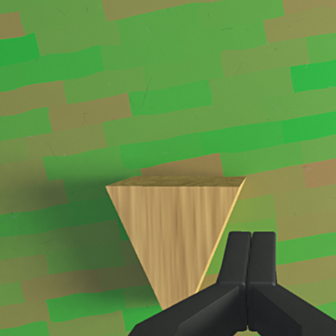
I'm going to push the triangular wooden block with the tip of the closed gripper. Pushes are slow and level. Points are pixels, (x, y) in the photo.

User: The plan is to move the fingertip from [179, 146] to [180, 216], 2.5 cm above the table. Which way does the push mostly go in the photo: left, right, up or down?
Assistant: down

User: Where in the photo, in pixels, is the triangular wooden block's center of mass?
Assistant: [183, 228]

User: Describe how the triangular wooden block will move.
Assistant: It slides along with almost no turn.
